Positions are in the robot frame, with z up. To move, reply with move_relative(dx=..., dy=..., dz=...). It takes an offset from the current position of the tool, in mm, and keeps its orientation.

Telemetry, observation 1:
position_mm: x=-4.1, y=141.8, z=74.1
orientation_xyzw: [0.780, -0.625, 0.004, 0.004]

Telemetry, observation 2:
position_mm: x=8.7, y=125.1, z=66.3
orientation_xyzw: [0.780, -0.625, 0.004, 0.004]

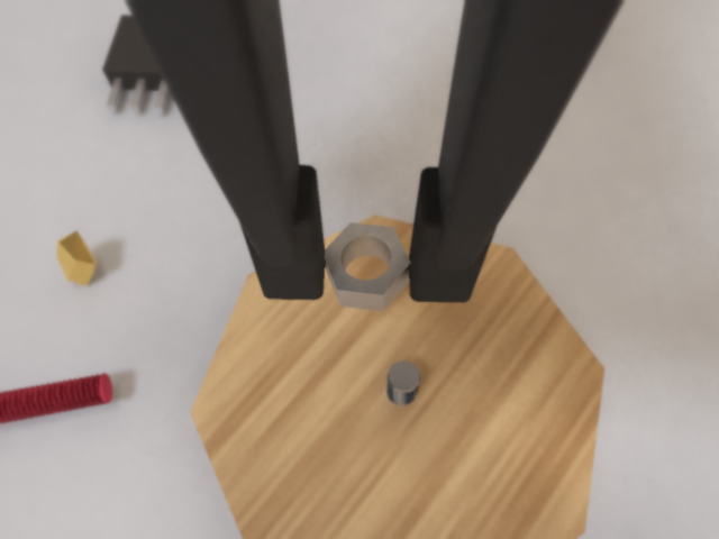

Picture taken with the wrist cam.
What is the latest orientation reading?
[0.780, -0.625, 0.004, 0.004]
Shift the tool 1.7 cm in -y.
move_relative(dx=0.0, dy=-17.0, dz=0.0)
